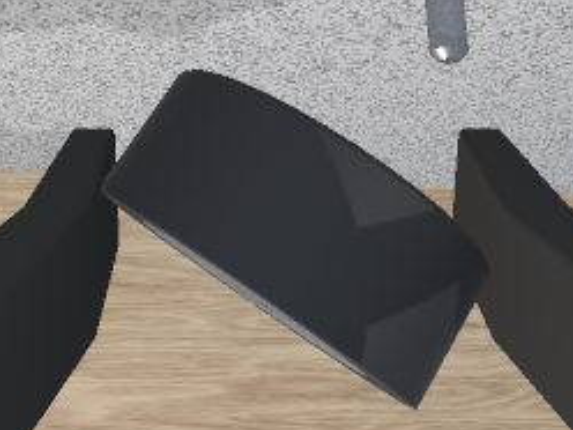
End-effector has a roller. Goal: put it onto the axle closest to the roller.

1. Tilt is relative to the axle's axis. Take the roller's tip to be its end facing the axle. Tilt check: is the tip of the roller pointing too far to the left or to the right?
right
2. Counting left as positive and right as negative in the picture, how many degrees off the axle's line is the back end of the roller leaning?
33°
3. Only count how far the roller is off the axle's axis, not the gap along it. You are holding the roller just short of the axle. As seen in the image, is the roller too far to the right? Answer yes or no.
No
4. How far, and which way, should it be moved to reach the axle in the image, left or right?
18.0 mm right
